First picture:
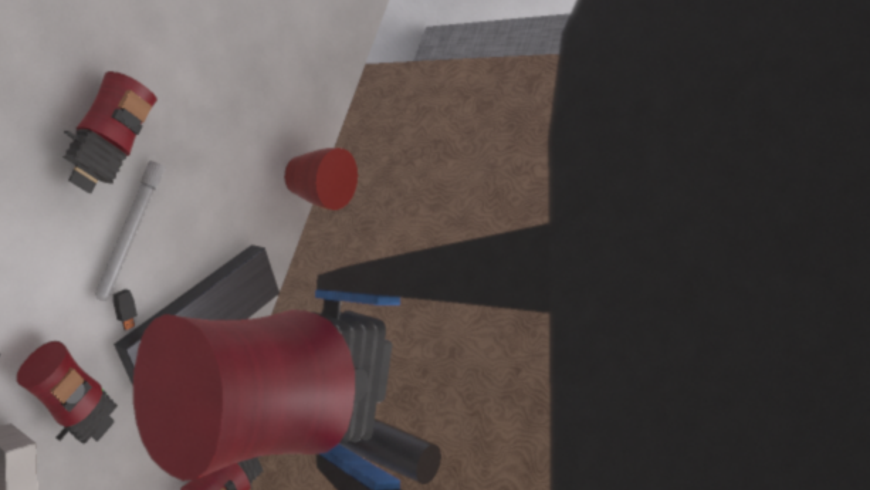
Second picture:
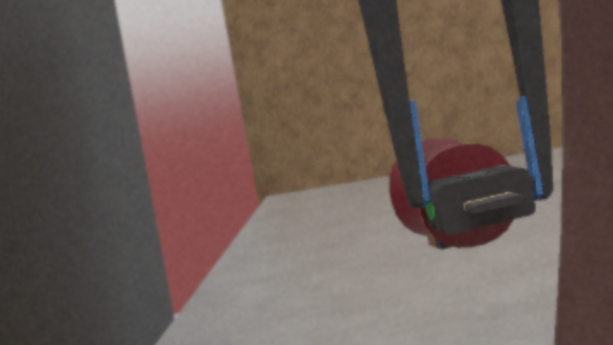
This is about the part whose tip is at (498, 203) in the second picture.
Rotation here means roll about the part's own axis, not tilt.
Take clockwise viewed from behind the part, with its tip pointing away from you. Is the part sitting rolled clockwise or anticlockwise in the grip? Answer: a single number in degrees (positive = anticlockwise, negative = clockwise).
-9
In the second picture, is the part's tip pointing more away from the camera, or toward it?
toward
